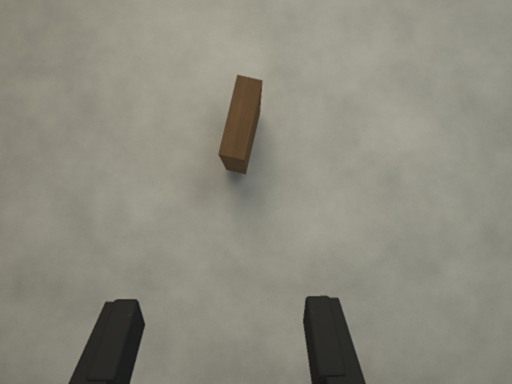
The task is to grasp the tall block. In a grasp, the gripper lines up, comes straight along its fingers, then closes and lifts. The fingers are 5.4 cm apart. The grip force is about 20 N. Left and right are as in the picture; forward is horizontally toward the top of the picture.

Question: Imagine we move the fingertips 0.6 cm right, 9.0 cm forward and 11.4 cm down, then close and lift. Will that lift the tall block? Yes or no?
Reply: Yes

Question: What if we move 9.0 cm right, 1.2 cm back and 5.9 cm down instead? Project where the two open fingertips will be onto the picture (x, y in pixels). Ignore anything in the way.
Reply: (361, 305) and (469, 303)

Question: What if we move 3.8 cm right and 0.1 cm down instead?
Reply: (255, 310) and (414, 308)

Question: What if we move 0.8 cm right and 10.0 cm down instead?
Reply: (204, 271) and (292, 269)

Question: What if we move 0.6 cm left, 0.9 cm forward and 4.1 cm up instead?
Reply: (63, 317) and (303, 313)

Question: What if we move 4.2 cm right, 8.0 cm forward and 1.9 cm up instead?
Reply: (269, 53) and (448, 51)

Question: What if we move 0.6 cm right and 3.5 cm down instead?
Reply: (179, 291) and (305, 289)

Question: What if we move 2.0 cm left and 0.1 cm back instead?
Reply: (83, 316) and (245, 313)
